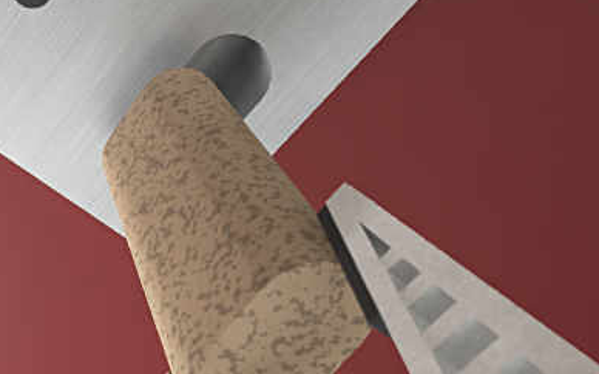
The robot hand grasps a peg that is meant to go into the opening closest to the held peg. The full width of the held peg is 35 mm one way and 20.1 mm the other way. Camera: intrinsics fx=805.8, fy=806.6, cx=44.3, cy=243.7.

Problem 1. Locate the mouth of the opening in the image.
(208, 99)
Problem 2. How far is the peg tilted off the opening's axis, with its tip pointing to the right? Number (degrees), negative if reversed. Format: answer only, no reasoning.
-8.5
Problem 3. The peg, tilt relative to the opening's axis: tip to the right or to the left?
Left
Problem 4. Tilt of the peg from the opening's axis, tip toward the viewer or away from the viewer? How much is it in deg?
Toward, 3.7°
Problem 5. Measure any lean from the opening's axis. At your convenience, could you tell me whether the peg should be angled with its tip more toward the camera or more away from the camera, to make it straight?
Away
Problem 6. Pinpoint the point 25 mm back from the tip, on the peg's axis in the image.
(182, 176)
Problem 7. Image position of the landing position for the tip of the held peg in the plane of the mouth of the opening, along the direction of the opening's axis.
(157, 113)
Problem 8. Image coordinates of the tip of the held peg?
(159, 132)
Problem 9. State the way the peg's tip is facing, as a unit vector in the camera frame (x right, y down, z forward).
[-0.08, -0.50, 0.86]
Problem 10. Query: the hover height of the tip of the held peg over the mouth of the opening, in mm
13.9 mm
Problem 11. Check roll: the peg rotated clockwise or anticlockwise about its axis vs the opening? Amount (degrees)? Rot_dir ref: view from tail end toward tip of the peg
Anticlockwise, 2.7°
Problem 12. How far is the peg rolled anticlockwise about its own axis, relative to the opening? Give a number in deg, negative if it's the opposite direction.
2.7
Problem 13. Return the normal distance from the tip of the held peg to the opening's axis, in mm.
13.6 mm
